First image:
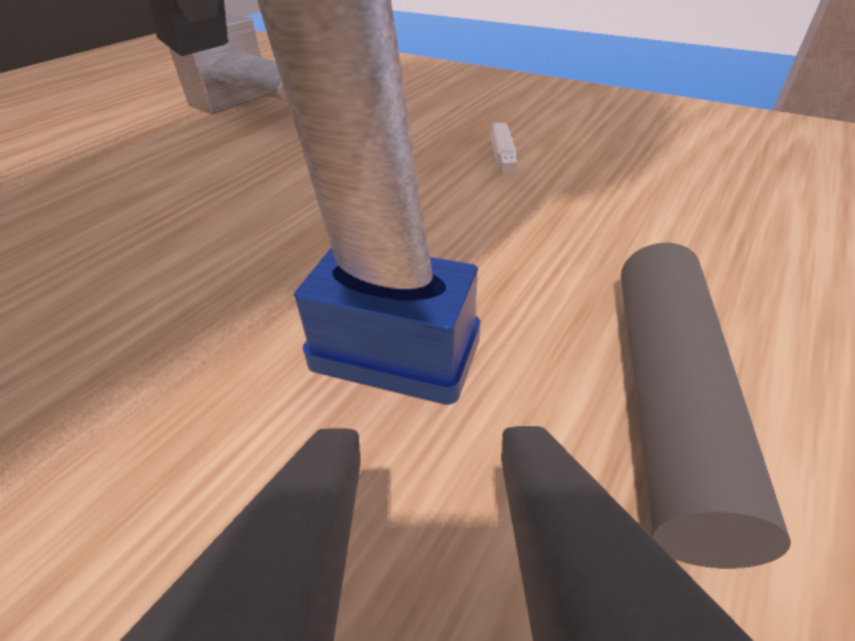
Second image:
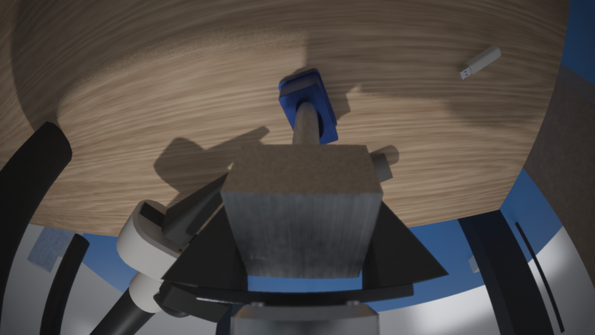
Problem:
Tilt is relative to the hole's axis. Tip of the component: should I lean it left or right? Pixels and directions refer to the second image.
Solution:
Left.

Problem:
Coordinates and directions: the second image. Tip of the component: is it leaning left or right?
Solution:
Right.

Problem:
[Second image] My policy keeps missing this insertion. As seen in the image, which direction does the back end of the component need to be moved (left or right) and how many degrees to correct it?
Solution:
Right, 2 degrees

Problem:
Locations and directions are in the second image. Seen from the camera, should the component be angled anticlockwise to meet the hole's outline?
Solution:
Yes

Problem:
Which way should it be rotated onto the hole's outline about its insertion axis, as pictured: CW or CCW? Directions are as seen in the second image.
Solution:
CCW

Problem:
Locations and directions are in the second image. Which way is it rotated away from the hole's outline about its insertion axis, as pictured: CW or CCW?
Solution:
CW

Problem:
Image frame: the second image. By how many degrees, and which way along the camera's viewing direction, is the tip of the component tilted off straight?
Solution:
6° away from the camera

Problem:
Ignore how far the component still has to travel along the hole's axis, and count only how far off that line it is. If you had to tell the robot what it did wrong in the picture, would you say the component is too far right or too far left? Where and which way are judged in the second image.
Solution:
I'd say it's too far left.

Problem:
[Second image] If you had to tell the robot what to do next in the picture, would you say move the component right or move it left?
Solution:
I'd say move it right.

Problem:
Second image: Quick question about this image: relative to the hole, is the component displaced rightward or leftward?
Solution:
It's displaced leftward.
